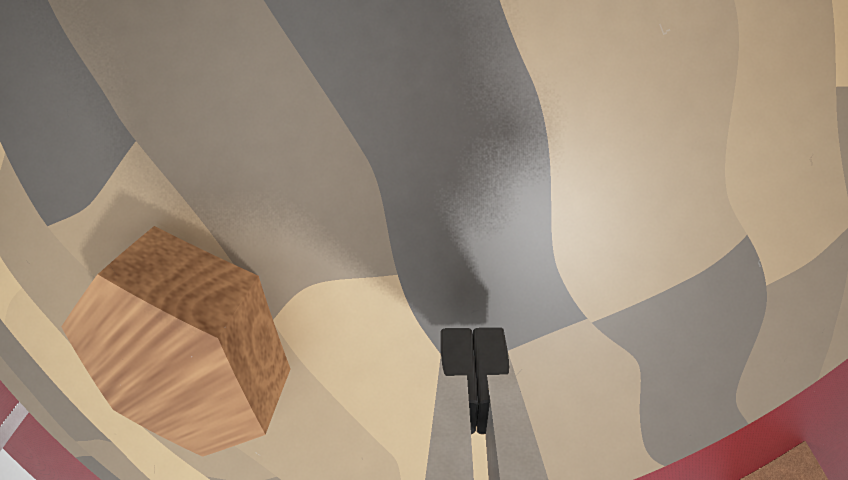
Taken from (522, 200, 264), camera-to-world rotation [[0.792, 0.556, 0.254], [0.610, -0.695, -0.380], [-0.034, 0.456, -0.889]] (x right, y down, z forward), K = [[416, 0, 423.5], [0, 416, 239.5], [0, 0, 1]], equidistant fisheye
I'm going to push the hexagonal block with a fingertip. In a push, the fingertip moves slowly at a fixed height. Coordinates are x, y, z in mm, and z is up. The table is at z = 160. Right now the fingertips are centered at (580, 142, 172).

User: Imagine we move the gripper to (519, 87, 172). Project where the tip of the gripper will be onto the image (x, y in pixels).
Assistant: (219, 345)

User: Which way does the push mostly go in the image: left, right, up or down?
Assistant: left

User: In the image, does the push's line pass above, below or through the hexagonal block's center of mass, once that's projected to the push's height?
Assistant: Through it

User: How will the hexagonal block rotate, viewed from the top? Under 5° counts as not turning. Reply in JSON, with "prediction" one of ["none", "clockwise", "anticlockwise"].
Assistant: {"prediction": "none"}

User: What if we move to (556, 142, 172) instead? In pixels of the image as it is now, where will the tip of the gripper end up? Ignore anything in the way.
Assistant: (405, 303)
